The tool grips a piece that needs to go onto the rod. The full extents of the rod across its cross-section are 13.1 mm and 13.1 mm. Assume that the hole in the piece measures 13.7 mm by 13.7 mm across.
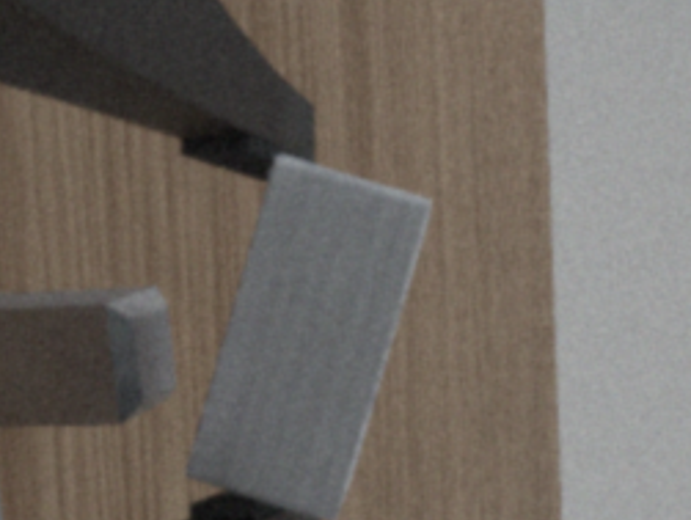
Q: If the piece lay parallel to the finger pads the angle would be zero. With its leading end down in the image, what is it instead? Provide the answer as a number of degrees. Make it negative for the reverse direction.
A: -17
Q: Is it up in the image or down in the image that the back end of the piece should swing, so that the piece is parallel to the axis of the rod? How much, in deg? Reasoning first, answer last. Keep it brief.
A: Leading end at (249, 314)
10 mm back along its center line: (344, 343)
If it were straight, that would be at (343, 311)
The difference has a component of 32.0 px down in the image
At about 9.98 px/mm, that's 32.0 / 9.98 = 3.2 mm
Its back end leans asin(3.2 / 10) = 19° that way, so its leading end points up in the image
So: Up, 19°
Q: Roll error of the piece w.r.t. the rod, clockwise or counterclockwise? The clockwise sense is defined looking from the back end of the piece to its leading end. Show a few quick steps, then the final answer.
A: Across its leading end, its midline runs from (207, 459) to (291, 167)
Matched to the rod, that would run from (212, 453) to (288, 167)
So it's rolled about 10° clockwise
So: Clockwise
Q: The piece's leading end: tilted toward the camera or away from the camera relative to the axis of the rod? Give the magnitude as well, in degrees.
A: Toward, 14°
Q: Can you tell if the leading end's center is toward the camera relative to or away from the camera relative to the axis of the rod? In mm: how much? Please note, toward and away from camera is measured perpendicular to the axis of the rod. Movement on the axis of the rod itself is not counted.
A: Toward, 8.4 mm
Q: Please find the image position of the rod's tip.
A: (155, 353)
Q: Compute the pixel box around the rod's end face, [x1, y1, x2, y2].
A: [133, 305, 176, 402]
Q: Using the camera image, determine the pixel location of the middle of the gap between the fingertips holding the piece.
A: (291, 329)
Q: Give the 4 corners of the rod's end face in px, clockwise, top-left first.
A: (133, 319), (167, 305), (176, 384), (143, 402)
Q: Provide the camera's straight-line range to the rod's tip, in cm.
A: 15.4 cm
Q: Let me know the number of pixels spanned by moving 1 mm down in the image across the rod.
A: 9.1
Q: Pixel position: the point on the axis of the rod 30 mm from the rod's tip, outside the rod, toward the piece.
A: (420, 344)
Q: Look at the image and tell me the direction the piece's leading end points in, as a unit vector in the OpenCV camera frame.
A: [-0.96, -0.29, -0.01]
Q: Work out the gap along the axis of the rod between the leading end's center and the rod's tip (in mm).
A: 14.3 mm
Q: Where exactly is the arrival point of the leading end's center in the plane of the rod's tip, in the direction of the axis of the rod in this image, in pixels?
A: (119, 319)
